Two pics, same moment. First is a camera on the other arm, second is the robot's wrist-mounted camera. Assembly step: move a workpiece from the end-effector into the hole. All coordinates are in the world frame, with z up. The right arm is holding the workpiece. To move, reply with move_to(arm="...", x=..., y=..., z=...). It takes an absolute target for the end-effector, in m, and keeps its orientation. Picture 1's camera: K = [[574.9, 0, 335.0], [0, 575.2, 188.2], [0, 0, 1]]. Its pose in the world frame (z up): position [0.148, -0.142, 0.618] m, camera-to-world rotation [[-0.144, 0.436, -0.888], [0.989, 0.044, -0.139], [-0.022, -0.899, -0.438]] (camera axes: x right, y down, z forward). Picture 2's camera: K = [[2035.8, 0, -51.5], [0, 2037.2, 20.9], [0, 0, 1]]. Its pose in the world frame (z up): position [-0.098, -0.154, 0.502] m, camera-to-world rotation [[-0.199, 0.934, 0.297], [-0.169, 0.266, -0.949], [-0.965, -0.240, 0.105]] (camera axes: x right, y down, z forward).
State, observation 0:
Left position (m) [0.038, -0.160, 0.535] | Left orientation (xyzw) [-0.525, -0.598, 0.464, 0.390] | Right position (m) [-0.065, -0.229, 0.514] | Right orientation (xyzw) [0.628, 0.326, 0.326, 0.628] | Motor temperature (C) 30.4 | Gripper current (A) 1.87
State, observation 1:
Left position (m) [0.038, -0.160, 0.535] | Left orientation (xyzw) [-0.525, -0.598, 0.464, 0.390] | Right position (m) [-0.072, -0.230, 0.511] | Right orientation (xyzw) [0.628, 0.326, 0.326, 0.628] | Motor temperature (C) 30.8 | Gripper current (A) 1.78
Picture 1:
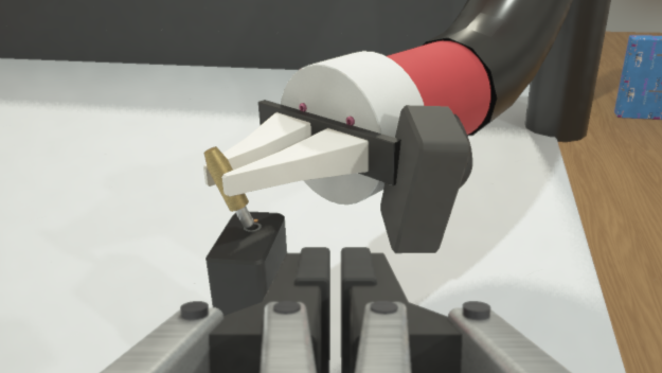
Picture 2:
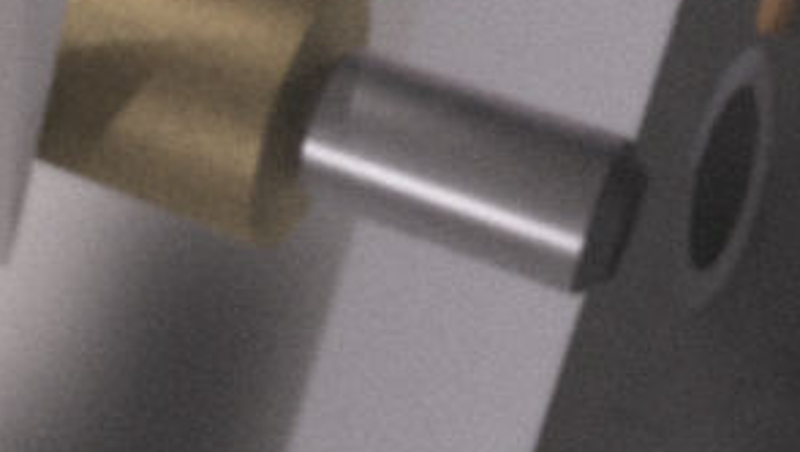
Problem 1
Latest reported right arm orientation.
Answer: [0.628, 0.326, 0.326, 0.628]
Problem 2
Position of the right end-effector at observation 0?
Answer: [-0.065, -0.229, 0.514]
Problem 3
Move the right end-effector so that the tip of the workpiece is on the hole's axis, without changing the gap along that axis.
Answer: move_to(arm="right", x=-0.074, y=-0.230, z=0.511)
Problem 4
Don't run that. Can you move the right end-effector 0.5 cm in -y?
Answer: move_to(arm="right", x=-0.072, y=-0.235, z=0.511)
